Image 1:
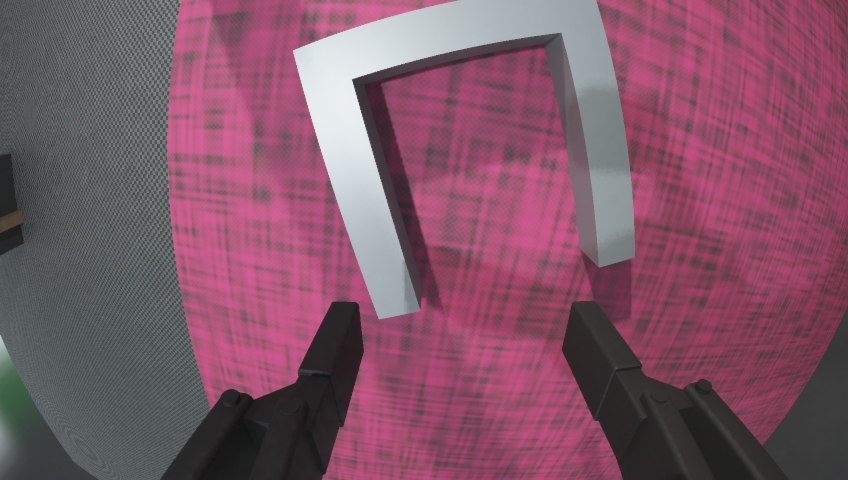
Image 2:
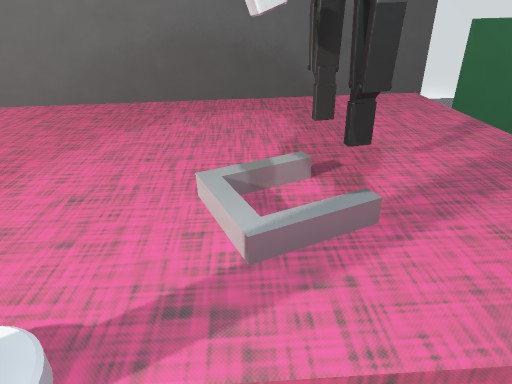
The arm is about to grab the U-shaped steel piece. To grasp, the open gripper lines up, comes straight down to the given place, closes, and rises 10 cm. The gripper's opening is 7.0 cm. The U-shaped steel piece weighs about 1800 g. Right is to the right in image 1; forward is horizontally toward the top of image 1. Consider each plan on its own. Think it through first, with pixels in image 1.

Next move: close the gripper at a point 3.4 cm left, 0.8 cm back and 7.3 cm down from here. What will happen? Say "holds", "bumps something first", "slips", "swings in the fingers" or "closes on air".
Open fingertips: [327, 261] and [457, 263]
Their height above the table: 1.0 cm
Way in: clear.
The fingers overlap it by 1.8 cm from their tips.
Width at the pads: 2.7 cm
Once gripped, the pads press on it about 15° from head-on.
Weight: about 1800 g
Center of mass: [473, 120], 8.4 cm horizontally from the middle of where it's gripped
That's more twist than the pads can resist.
Answer: swings in the fingers

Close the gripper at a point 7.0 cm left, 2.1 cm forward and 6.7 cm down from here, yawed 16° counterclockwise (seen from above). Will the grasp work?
Open fingertips: [260, 231] and [380, 193]
Their height above the table: 1.6 cm
Way in: a finger hits the U-shaped steel piece at [391, 217].
Answer: No
